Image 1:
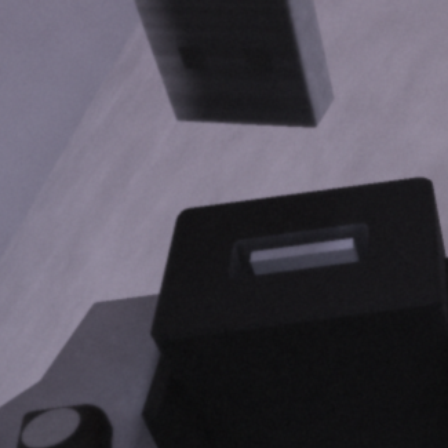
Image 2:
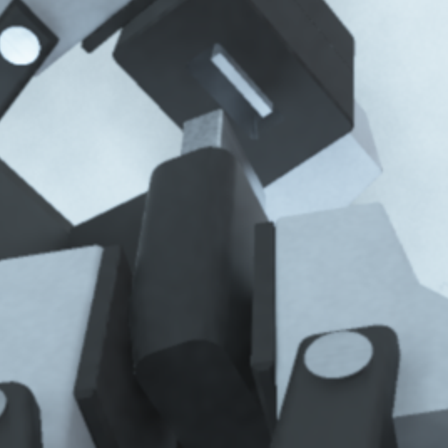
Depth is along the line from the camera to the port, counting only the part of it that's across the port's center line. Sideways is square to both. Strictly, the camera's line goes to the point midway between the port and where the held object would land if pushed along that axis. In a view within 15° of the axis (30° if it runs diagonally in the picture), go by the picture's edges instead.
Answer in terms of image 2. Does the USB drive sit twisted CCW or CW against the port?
It sits twisted 16° CW.

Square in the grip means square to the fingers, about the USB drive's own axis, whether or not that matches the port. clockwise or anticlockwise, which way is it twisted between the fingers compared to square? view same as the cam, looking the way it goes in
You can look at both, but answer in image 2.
anticlockwise

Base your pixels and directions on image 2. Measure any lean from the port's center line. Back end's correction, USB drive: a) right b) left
b
